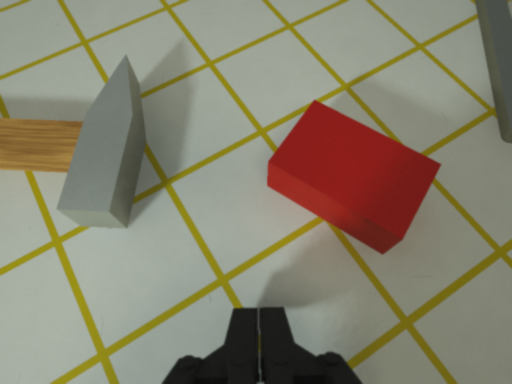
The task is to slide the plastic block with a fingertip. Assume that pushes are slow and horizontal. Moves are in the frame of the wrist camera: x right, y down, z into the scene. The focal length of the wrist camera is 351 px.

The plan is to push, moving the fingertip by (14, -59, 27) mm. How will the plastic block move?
It slides, and turns clockwise by about 25° (seen from above).

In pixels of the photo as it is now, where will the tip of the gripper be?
(288, 168)

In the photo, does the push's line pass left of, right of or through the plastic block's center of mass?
Left of it

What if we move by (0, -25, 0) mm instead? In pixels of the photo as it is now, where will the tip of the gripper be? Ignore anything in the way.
(258, 252)
